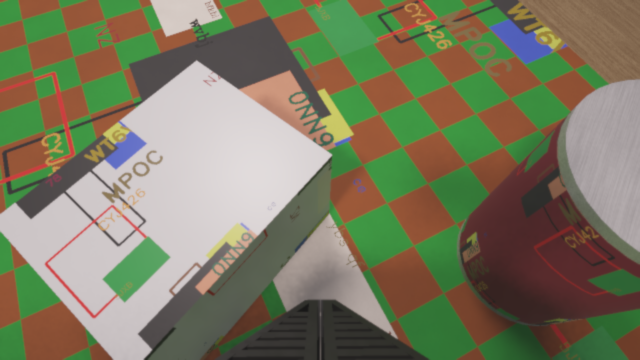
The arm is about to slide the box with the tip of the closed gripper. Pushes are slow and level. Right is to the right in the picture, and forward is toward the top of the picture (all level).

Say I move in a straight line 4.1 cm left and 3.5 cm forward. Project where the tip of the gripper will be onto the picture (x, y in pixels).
[222, 229]

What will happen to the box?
It slides along with almost no turn.

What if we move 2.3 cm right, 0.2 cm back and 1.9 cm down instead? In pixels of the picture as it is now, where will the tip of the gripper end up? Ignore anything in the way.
[374, 328]

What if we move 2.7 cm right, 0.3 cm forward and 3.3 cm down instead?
[378, 317]
